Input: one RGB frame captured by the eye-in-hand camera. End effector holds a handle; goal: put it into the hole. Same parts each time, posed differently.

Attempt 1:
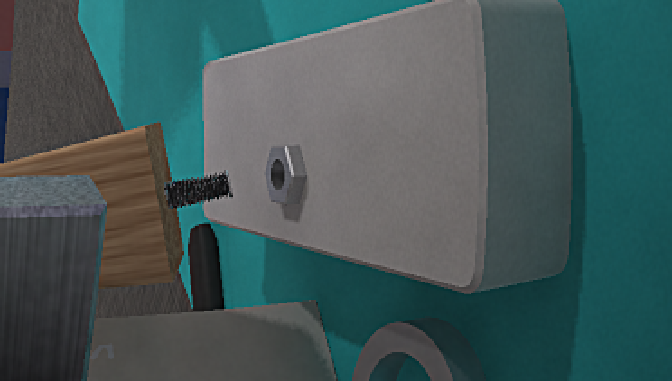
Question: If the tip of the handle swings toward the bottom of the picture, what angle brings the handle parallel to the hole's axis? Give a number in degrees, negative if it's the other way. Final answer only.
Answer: 9

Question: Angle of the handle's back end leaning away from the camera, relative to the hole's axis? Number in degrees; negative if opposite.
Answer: 25

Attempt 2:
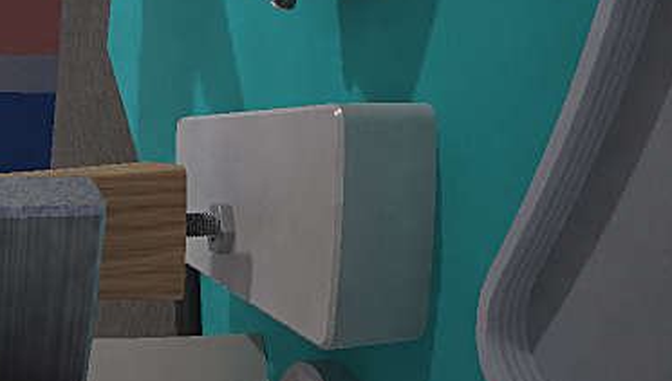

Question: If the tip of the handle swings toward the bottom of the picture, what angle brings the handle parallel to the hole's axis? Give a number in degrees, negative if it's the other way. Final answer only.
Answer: 2

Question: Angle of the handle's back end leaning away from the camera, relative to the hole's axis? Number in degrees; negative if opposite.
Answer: -5

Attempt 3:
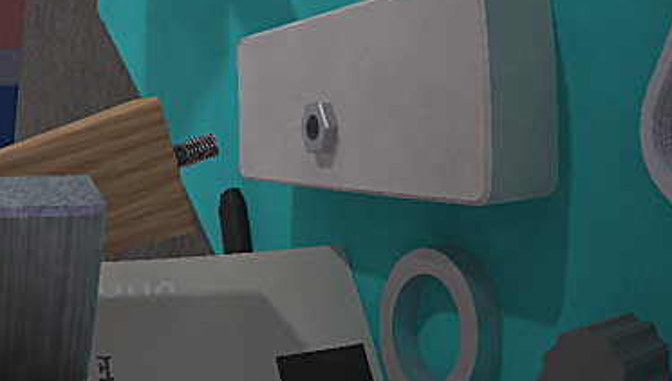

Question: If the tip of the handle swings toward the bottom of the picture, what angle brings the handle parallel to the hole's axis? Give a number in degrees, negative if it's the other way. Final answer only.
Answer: 16

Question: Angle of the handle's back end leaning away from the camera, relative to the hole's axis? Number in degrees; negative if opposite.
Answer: 6

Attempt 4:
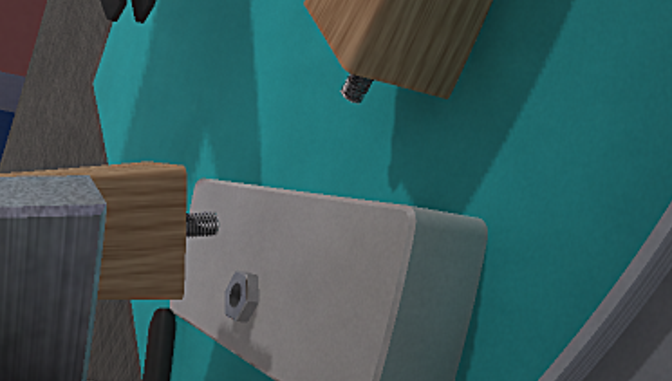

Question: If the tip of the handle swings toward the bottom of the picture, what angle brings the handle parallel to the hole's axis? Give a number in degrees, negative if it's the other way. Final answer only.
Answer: 12

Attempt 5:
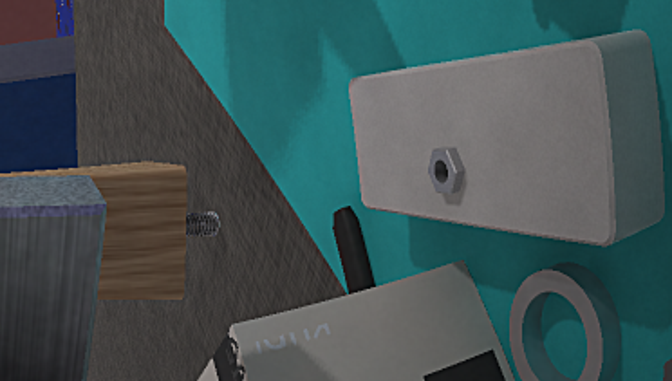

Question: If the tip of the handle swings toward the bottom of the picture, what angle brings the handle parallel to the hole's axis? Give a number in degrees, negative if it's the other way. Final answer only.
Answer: -7

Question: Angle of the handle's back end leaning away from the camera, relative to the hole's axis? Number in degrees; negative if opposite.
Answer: -4

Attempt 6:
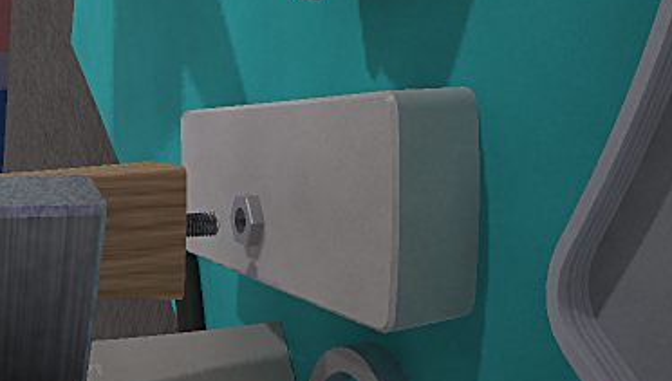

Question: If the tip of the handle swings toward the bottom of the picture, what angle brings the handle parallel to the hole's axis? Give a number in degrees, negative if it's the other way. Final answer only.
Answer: -1

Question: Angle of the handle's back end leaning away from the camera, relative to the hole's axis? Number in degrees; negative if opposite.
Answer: -1

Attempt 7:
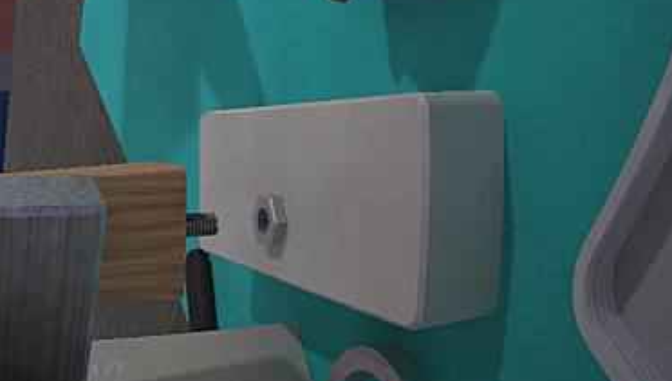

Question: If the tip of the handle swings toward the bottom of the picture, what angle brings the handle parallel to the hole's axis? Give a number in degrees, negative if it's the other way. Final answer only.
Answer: 0

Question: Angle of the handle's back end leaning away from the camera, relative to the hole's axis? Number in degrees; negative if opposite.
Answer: 0

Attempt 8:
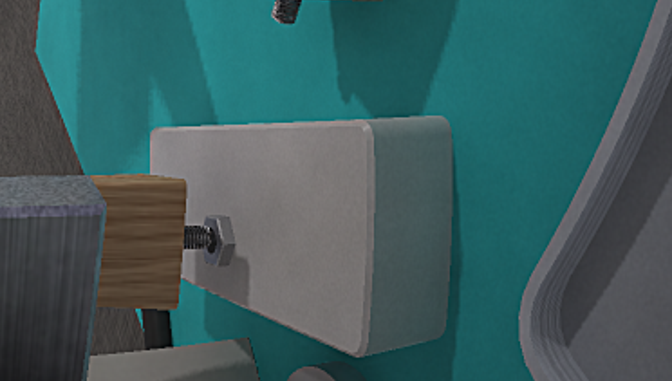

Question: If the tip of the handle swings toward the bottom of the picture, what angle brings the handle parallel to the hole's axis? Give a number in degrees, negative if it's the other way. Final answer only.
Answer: -4

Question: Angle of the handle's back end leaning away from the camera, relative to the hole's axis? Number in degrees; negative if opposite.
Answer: -2
